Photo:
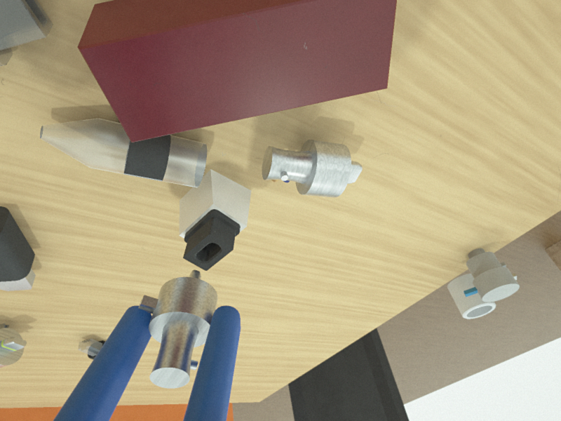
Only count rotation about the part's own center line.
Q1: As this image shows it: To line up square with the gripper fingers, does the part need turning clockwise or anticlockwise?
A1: anticlockwise
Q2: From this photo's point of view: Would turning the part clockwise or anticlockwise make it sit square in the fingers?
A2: anticlockwise
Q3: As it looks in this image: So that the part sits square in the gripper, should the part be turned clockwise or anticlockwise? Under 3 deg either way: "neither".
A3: anticlockwise
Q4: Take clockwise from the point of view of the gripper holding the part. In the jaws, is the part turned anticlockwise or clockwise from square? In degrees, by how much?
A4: clockwise, 28.9 deg
